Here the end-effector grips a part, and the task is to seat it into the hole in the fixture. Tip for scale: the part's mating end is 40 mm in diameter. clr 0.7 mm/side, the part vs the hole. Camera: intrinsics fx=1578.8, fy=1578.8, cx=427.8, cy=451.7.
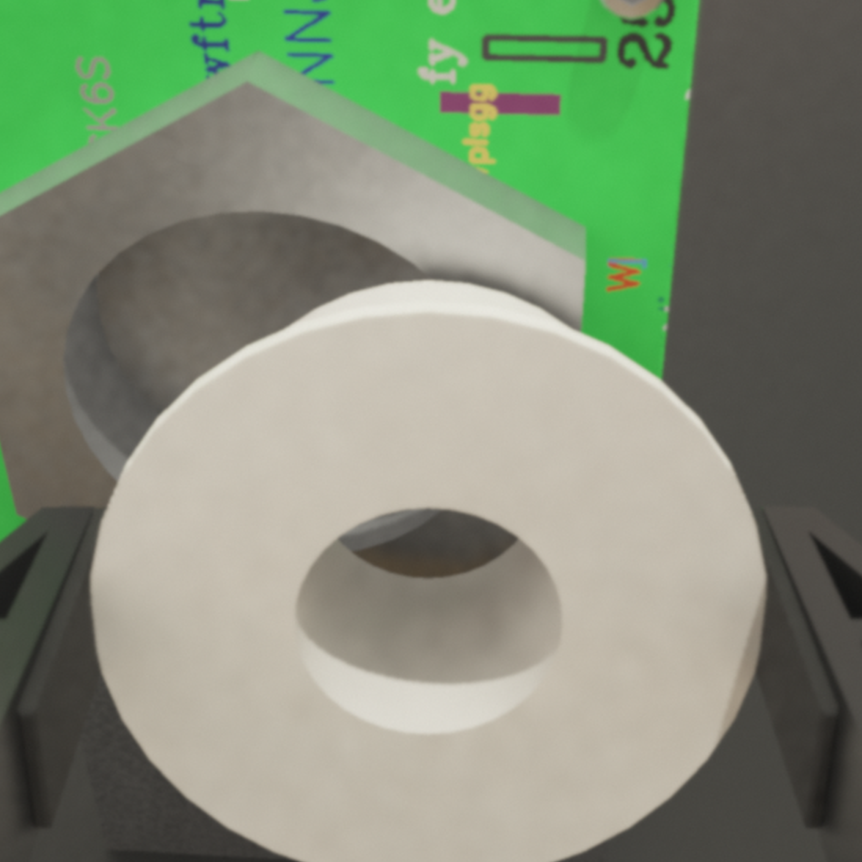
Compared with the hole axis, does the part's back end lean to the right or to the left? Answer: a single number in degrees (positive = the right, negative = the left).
2
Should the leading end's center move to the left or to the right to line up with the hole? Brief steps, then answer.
Leading end at [428, 480], hole at [277, 398]
Gap along the axis ≈ 5.9 mm
Pushed straight in, it lands at [433, 441]
Its miss has a component of 160.7 px to the right
Scale that way ≈ 10.39 px/mm
Offset = 160.7 / 10.39 = 15.5 mm
So: left
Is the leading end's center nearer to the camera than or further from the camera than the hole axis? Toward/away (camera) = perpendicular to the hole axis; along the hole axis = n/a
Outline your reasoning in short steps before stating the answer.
Leading end at [428, 480], hole at [277, 398]
Gap along the axis ≈ 5.9 mm
Pushed straight in, it lands at [433, 441]
Its miss has a component of 14.0 px further from the camera
Scale that way ≈ 8.07 px/mm
Offset = 14.0 / 8.07 = 1.7 mm
So: further
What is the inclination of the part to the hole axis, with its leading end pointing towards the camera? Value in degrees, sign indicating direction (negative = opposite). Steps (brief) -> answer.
Leading end at [428, 480]
20 mm back along its center line: [428, 594]
If it were straight, that would be at [409, 634]
The difference has a component of 38.2 px nearer to the camera
At about 8.45 px/mm, that's 38.2 / 8.45 = 4.5 mm
Its back end leans asin(4.5 / 20) = 13° that way, so its leading end points further from the camera
So: -13
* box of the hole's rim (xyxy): [63, 212, 490, 555]
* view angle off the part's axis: 28°
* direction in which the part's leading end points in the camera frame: [0.00, -0.45, 0.89]
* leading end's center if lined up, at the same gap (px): [267, 437]
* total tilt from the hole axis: 13°
